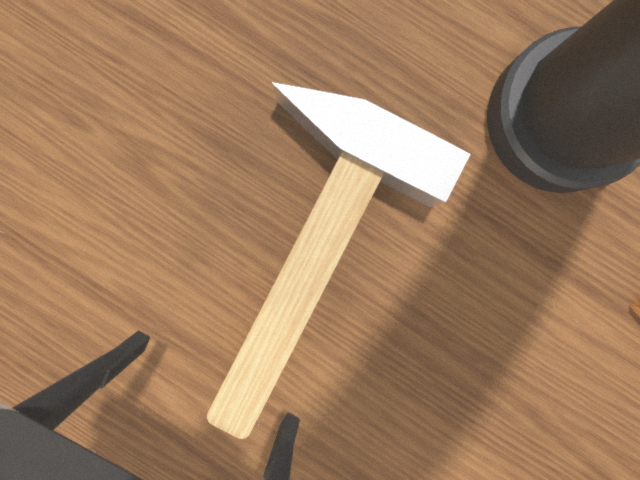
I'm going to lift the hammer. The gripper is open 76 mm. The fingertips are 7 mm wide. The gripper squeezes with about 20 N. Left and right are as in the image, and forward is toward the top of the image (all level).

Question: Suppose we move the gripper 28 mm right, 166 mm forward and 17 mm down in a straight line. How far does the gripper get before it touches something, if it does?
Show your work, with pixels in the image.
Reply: Path of the gripper's tip: [215, 381] to [276, 63]
Height above the table: 38 mm to 20 mm
After 137 mm, a finger hits the hammer at [340, 148].
Answer: About 137 mm
